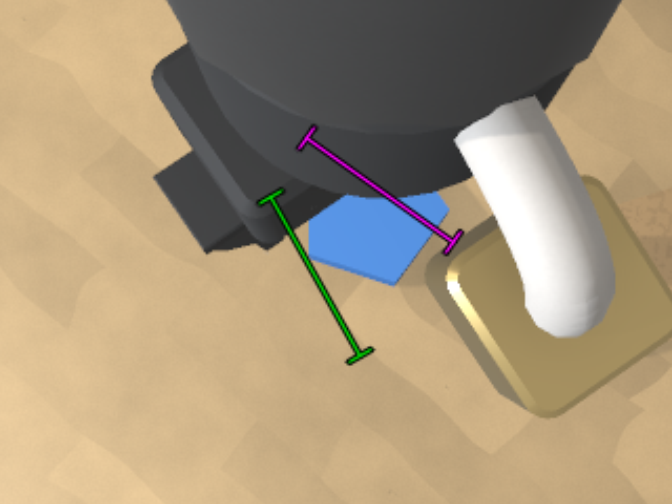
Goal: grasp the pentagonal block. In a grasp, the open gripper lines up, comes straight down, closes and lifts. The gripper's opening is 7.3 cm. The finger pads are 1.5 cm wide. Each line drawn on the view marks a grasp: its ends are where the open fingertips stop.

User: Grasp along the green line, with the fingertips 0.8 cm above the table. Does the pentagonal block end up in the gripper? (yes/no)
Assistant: no
